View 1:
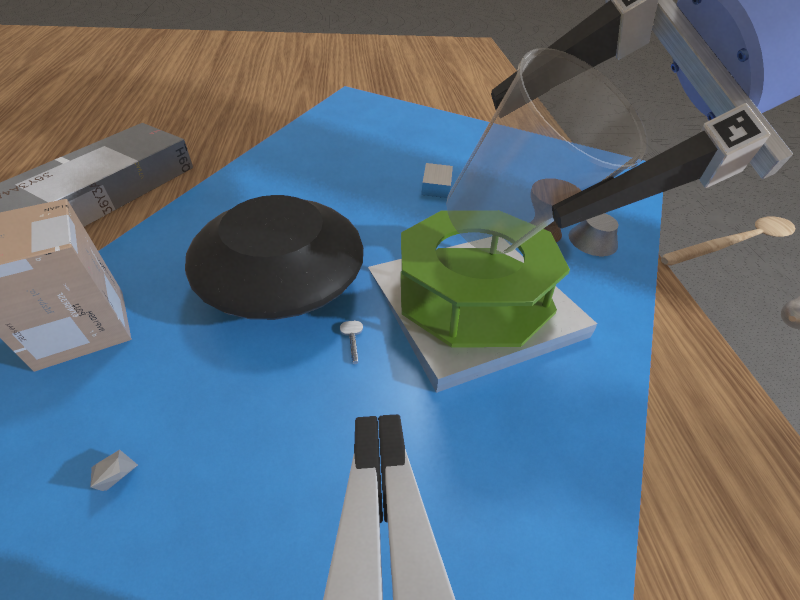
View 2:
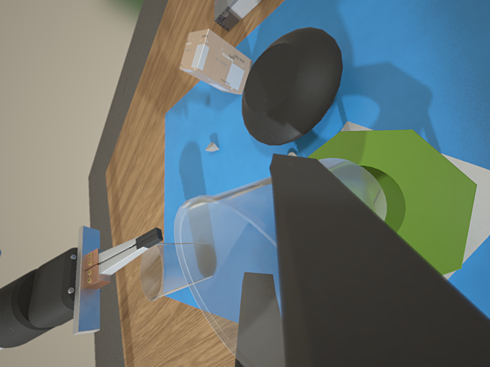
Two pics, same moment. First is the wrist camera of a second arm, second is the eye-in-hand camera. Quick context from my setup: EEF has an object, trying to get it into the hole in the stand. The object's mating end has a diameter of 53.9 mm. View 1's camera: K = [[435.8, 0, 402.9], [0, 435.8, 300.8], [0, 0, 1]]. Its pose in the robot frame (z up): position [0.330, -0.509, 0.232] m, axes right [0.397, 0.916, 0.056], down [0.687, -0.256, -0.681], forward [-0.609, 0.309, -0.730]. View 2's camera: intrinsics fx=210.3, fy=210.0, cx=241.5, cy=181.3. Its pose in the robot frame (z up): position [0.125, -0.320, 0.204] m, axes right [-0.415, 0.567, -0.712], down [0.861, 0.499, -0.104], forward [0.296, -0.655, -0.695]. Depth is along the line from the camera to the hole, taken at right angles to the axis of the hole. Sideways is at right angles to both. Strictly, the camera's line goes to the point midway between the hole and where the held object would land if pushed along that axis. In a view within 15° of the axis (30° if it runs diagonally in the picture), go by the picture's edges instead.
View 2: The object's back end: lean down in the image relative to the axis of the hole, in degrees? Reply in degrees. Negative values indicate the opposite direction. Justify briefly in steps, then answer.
Tip at (334, 201)
50 mm back along its center line: (290, 242)
If it were straight, that would be at (295, 185)
The difference has a component of 54.3 px down in the image
At about 2.23 px/mm, that's 54.3 / 2.23 = 24.3 mm
Its back end leans asin(24.3 / 50) = 29° that way, so its tip points up in the image
Final answer: +29
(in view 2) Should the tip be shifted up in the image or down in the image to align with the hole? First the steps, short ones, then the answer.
Tip at (334, 201), hole at (352, 204)
Gap along the axis ≈ 28.3 mm
Pushed straight in, it lands at (347, 206)
Its miss has a component of 3.2 px down in the image
Scale that way ≈ 1.43 px/mm
Offset = 3.2 / 1.43 = 2.2 mm
Final answer: Up
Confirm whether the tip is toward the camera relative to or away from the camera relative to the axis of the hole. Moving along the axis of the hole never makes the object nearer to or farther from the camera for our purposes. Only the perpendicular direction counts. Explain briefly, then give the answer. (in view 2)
View 2: tip at (334, 201), hole at (352, 204)
View 1: tip at (485, 216), hole at (479, 251)
Let g be the gap along the axis, d the offset away from view 2's camera, and s the offset downward in view 2
s ≈ 2.2 mm
In view 2 it looks 9.6 mm out along the axis: 0.27 g + 0.96 d - 0.02 s = 9.6
In view 1 it looks 21.8 mm out along the axis: 0.83 g - 0.4 d - 0.38 s = 21.8
Solving: g = 28.3 mm, d = 2.1 mm
Final answer: Away
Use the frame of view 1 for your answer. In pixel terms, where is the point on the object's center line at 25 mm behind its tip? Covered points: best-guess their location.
(508, 191)
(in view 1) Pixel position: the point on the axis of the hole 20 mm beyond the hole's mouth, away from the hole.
(483, 225)
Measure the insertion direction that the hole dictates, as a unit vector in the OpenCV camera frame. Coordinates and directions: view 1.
[-0.01, 0.76, 0.65]
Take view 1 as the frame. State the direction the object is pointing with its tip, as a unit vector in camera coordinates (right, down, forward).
[-0.37, 0.43, 0.82]
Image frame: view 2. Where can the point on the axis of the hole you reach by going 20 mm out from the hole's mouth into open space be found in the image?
(343, 201)
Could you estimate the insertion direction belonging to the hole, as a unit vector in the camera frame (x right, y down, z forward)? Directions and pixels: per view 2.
[0.66, 0.20, 0.72]
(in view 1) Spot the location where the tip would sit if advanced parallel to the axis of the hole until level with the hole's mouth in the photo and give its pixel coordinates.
(479, 254)
